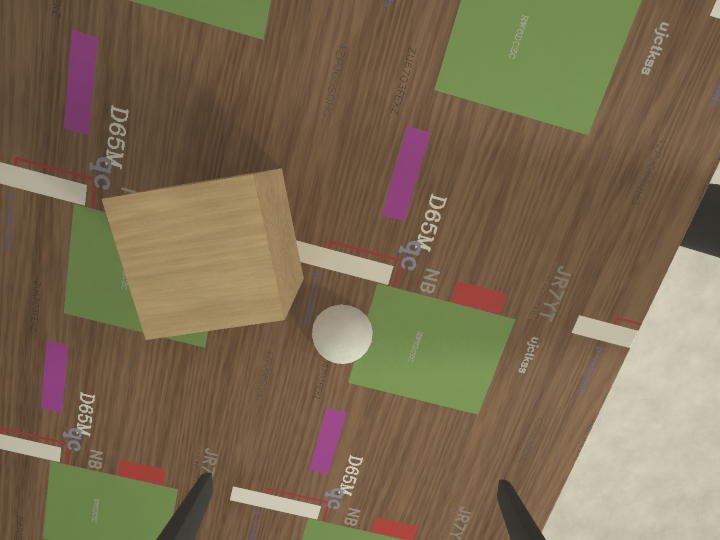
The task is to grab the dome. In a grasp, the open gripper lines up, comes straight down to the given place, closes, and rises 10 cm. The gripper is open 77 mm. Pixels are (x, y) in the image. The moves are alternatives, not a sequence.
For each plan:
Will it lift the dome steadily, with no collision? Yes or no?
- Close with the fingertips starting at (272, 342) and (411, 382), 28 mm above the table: No
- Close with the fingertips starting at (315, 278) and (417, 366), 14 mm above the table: No
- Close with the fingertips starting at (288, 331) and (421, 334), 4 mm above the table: Yes
